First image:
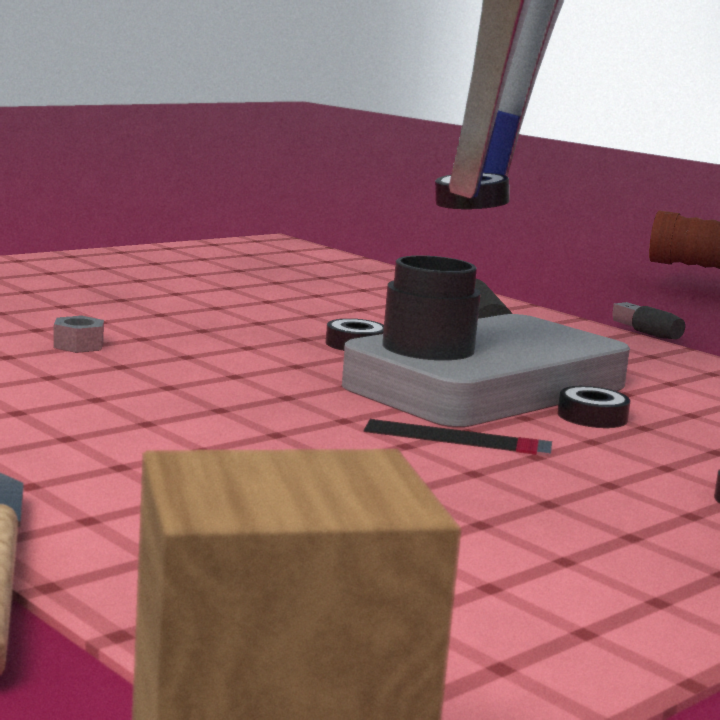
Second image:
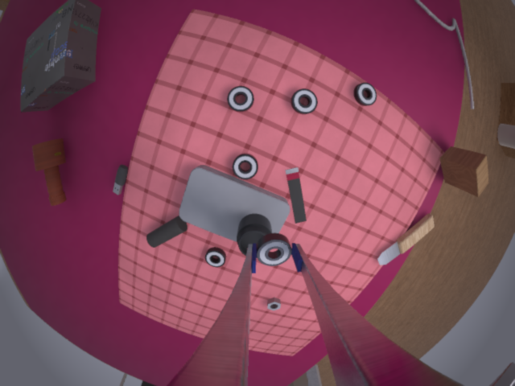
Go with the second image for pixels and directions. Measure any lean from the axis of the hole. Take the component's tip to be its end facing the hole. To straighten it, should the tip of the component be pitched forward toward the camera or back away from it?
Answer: The tip should be pitched back away from the camera.
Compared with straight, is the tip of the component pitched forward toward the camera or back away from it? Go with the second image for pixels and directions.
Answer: The tip is pitched forward toward the camera.
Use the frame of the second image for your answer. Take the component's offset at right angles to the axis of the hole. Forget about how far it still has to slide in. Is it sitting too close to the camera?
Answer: Yes
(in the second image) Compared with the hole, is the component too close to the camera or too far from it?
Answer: Too close
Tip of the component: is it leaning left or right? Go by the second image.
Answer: Left.
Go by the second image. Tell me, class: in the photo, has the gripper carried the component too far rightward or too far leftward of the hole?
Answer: It has carried it too far rightward.
